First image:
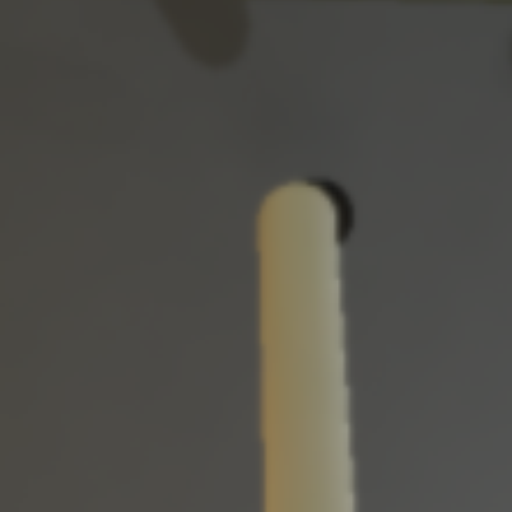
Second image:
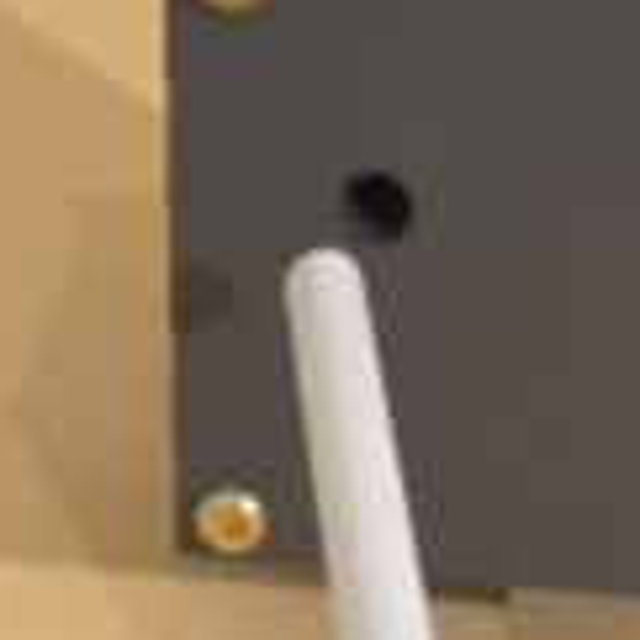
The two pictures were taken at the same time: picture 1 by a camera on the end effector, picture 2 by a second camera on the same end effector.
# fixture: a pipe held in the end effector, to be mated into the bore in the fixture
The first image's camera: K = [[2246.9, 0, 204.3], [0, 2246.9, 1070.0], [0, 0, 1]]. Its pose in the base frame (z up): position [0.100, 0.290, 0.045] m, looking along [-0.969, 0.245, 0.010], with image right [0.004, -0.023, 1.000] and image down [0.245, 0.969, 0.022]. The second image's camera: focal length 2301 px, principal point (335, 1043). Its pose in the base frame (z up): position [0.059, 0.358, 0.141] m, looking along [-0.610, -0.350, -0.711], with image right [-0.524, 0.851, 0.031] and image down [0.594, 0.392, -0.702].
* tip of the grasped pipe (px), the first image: (296, 219)
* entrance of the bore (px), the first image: (316, 217)
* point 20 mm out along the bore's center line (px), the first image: (324, 306)
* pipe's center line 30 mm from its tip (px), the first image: (306, 445)
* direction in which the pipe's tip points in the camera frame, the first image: [0.00, -0.77, 0.63]
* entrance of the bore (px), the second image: (375, 208)
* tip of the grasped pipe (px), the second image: (323, 285)
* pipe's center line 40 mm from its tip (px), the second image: (371, 563)
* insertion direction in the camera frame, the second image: [0.11, -0.70, 0.70]
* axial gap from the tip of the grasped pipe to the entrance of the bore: 10 mm
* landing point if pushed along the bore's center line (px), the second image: (337, 229)
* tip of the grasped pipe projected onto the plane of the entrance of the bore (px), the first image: (293, 178)
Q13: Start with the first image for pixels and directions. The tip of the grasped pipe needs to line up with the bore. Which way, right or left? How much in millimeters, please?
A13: right, 2 mm
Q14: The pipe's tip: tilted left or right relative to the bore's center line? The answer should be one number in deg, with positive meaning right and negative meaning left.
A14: 1
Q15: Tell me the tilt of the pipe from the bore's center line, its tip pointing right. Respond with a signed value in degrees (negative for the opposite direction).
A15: 1
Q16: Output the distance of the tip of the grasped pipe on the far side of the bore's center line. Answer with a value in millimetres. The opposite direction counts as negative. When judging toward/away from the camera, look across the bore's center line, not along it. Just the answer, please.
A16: -3
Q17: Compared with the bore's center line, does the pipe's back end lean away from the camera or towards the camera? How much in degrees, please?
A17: away, 11°
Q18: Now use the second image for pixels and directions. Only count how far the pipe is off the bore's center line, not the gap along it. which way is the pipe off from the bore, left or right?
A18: left
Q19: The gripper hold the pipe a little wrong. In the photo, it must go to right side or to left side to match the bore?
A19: Right side
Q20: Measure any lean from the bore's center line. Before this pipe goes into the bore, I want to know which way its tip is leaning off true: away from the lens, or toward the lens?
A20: Away from the lens
